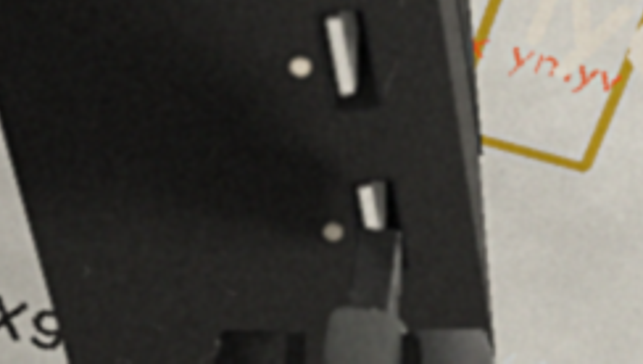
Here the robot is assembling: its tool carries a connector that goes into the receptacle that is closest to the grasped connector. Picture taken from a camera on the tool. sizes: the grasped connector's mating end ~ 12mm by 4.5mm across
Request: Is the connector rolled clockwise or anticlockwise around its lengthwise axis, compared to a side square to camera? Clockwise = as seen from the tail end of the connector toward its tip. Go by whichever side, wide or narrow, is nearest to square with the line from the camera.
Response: Anticlockwise
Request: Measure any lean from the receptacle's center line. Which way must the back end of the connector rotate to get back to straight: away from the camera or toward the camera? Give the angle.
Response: Away from the camera, 4°
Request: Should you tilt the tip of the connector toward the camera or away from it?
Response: toward
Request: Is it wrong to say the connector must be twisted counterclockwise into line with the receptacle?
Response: No
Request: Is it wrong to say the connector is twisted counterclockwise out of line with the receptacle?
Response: Yes
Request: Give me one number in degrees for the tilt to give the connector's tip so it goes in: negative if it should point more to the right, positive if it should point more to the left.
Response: +5°
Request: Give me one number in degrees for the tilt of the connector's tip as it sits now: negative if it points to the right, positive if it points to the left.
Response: -5°
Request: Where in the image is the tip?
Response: (378, 273)
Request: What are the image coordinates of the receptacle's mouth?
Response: (379, 226)
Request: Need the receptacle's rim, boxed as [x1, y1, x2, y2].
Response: [348, 180, 408, 271]
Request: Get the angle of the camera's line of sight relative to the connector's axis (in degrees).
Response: 42°
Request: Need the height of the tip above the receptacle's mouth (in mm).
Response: 7 mm
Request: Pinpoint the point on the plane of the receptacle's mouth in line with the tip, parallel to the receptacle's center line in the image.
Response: (379, 222)
